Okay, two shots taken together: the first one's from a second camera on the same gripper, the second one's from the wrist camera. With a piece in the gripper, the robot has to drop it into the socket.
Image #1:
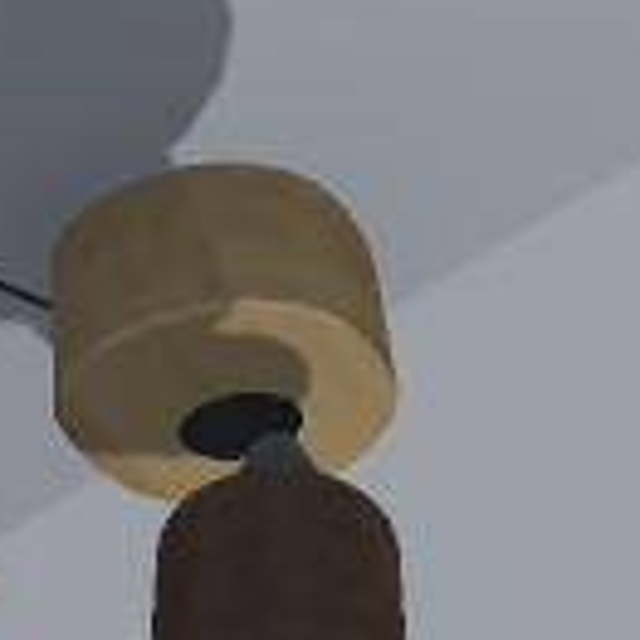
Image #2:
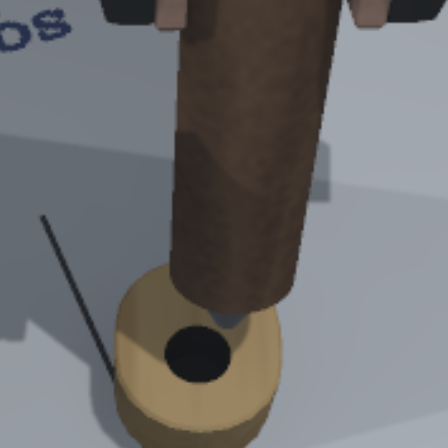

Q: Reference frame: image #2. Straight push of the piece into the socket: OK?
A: No. Tilt the piece's back end 4° to the right and 15° toward the viewer, pivoting on its tip. Shift the piece 3 mm to the left and 3 mm toward the viewer. Then push it straight in.
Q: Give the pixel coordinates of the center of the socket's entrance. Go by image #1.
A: (241, 426)
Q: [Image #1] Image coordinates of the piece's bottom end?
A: (277, 449)
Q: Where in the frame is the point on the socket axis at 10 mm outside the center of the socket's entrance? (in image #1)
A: (260, 601)
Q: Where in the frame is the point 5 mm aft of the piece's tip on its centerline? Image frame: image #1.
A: (278, 525)
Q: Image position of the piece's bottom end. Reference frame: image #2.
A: (226, 320)
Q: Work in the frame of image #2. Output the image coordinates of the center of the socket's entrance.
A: (198, 354)
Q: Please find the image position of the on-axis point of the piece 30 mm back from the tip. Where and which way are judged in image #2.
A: (253, 65)
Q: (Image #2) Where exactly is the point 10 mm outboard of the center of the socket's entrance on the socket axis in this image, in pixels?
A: (205, 306)
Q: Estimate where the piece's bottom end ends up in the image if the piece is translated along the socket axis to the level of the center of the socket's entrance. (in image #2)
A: (223, 336)
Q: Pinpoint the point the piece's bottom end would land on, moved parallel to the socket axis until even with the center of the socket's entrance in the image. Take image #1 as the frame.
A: (270, 393)
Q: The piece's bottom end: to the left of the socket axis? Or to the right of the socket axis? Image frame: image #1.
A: right
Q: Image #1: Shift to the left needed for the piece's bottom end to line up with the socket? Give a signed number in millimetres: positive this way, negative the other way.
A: +2
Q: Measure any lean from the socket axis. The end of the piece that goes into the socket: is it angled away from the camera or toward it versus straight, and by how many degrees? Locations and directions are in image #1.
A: Away from the camera, 15°
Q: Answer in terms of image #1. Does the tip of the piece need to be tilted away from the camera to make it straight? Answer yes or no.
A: no
